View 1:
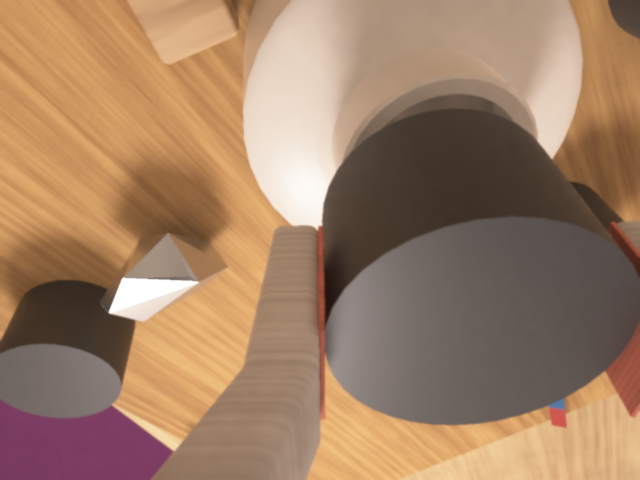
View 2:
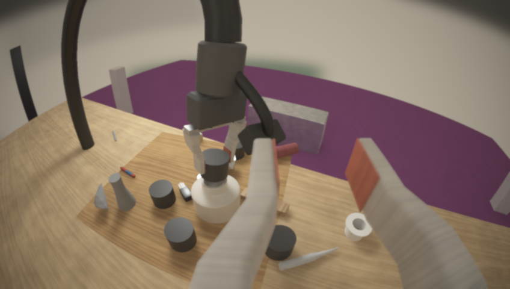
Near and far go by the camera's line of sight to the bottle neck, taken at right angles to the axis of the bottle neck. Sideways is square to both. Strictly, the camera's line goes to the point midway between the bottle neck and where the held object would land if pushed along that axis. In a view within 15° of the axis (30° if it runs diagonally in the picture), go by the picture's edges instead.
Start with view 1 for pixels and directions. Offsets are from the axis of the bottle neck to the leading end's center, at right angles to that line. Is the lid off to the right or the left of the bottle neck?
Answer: It's off to the left.
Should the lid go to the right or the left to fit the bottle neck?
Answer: It should go to the right.
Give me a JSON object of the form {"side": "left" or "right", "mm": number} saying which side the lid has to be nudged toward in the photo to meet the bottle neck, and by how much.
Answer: {"side": "right", "mm": 5}
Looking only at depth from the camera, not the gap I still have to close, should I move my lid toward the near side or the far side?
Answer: Toward the near side.
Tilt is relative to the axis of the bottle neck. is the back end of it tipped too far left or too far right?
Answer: left
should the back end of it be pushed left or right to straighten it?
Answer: right
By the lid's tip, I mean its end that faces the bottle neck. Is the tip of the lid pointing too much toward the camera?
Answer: No
